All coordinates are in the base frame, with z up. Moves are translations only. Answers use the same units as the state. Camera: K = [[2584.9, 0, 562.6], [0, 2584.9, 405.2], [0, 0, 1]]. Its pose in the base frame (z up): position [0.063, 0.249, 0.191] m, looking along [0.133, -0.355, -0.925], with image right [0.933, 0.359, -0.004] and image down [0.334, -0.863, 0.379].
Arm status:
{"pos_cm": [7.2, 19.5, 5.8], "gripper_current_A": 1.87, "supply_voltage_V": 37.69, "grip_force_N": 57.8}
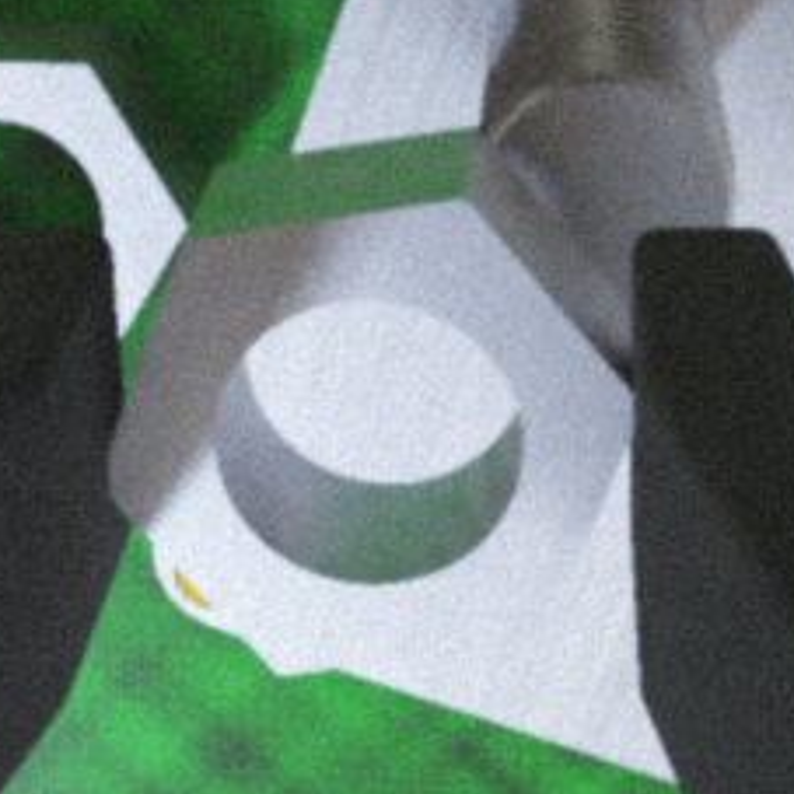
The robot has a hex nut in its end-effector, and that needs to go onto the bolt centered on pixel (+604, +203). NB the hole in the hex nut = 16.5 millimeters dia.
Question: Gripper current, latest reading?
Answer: 1.87 A
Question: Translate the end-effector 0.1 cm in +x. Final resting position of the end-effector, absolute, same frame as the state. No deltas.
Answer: [7.3, 19.5, 5.8]
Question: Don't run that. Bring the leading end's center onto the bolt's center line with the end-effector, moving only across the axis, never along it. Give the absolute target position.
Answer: [8.1, 20.7, 5.8]
